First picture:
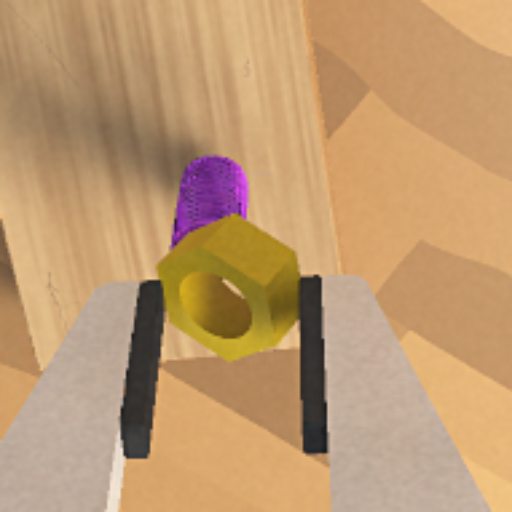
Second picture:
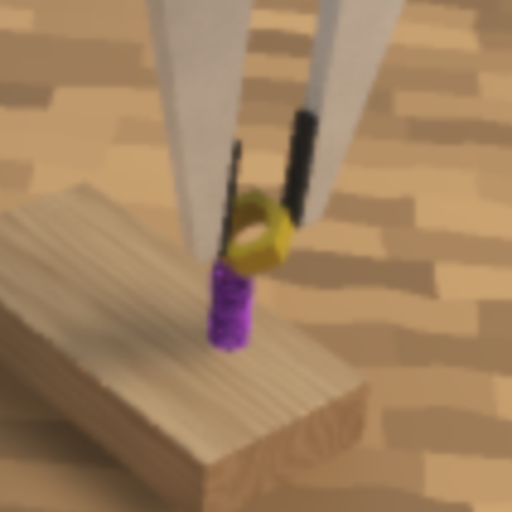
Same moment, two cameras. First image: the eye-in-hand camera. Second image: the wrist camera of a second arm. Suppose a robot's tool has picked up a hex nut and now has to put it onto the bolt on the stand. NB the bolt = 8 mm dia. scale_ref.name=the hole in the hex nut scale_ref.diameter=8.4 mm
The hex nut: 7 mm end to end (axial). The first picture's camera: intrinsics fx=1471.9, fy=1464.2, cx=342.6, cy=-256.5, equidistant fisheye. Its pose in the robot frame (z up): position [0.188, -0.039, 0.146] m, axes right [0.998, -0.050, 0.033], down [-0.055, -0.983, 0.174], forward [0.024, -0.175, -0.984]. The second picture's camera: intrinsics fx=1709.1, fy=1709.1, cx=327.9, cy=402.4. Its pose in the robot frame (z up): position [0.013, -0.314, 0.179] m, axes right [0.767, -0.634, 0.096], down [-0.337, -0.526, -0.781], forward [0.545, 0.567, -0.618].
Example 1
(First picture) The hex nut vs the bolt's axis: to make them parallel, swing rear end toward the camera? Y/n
yes

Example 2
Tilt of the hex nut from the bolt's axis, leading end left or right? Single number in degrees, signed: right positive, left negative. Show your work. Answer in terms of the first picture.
Leading end at x=248, y=269
10 mm back along its center line: x=199, y=323
If it were straight, that would be at x=246, y=320
The difference has a component of 46.6 px left
At about 10.2 px/mm, that's 46.6 / 10.2 = 4.6 mm
Its rear end leans asin(4.6 / 10) = 27° that way, so its leading end points right
So: 27
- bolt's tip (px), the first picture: x=207, y=252
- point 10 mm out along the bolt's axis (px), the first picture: x=202, y=301
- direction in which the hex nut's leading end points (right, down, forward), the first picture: [0.44, -0.27, 0.86]
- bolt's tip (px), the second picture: x=233, y=266
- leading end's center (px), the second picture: x=255, y=244
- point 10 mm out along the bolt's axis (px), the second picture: x=237, y=218
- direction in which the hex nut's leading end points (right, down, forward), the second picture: [0.22, 0.47, 0.85]
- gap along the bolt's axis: 3.3 mm
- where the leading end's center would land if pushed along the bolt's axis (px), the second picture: x=254, y=260
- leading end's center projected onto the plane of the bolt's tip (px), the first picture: x=249, y=254

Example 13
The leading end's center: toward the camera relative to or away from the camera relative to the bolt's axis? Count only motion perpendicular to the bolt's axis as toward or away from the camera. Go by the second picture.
away

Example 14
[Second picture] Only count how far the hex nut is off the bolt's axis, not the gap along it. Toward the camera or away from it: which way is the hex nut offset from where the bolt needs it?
Away
